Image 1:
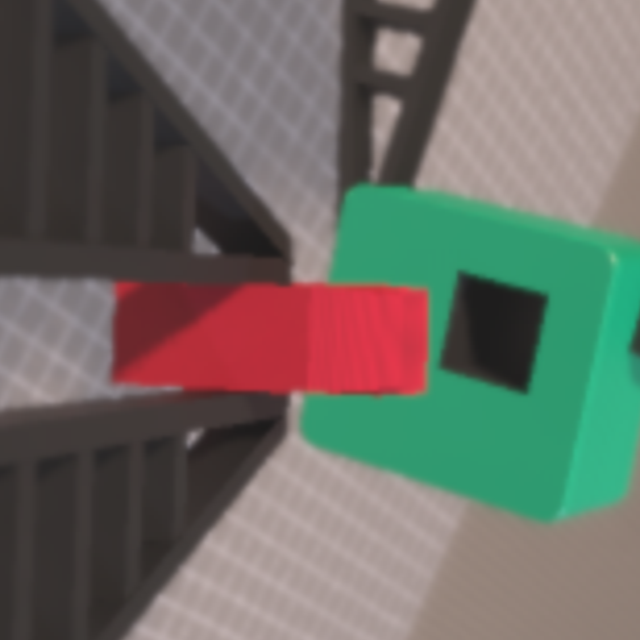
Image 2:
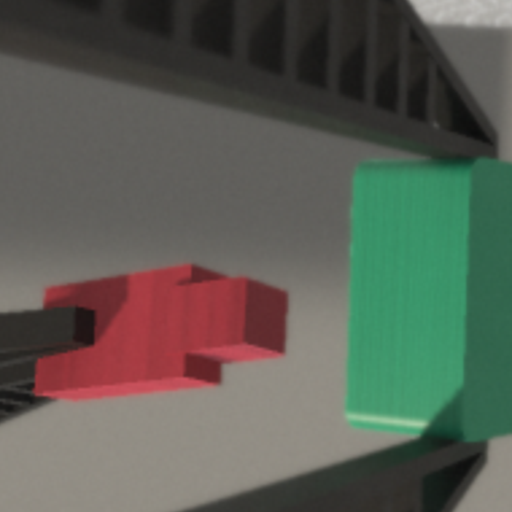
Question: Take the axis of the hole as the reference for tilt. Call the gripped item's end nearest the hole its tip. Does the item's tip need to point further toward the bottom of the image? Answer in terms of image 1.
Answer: No

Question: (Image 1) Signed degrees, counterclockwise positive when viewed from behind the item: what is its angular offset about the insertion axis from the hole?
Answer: +12

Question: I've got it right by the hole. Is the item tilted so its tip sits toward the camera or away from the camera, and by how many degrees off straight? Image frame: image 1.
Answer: Tip away from the camera, 10°

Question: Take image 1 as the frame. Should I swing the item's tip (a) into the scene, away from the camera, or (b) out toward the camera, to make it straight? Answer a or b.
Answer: b
